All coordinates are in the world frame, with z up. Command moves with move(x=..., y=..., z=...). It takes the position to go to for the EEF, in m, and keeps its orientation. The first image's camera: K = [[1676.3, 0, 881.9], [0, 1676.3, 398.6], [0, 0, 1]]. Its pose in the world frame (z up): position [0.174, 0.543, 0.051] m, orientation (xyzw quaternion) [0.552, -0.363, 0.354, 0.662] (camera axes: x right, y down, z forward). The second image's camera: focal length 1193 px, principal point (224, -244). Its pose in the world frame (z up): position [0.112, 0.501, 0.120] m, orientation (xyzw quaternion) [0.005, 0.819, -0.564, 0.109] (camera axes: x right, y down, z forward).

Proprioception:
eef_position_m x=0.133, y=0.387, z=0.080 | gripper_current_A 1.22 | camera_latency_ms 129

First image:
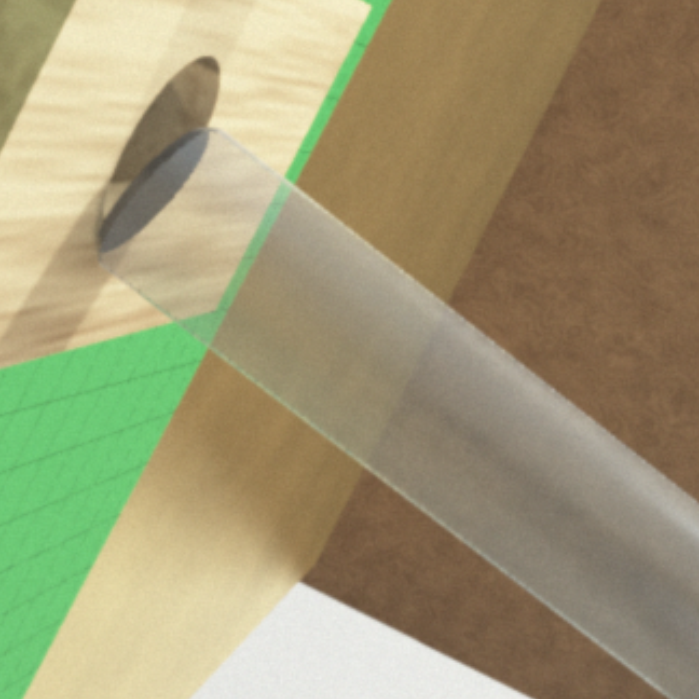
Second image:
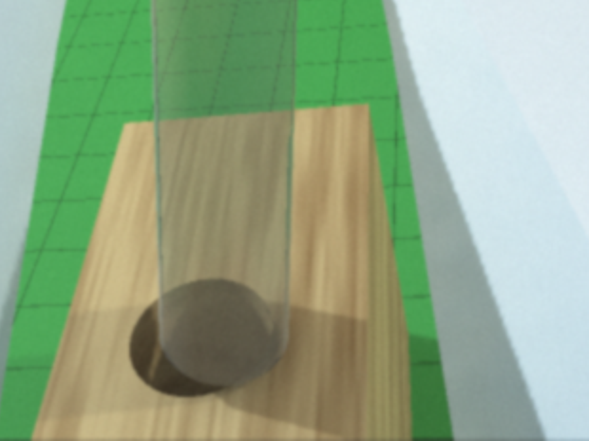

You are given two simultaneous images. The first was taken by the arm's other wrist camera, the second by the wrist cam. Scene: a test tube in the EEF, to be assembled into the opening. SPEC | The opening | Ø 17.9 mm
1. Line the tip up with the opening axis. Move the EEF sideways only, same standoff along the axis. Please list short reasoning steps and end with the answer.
Now at x=0.133, y=0.387, z=0.080
Move by x=0.003, y=-0.002, z=0.000
x: 0.133 + 0.003 = 0.136
y: 0.387 - 0.002 = 0.385
z: 0.080 + 0.000 = 0.080
Answer: move(x=0.136, y=0.385, z=0.080)

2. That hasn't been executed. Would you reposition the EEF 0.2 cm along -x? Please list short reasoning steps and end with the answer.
Now at x=0.133, y=0.387, z=0.080
Move by x=-0.002, y=0.000, z=0.000
x: 0.133 - 0.002 = 0.131
y: 0.387 + 0.000 = 0.387
z: 0.080 + 0.000 = 0.080
Answer: move(x=0.131, y=0.387, z=0.080)
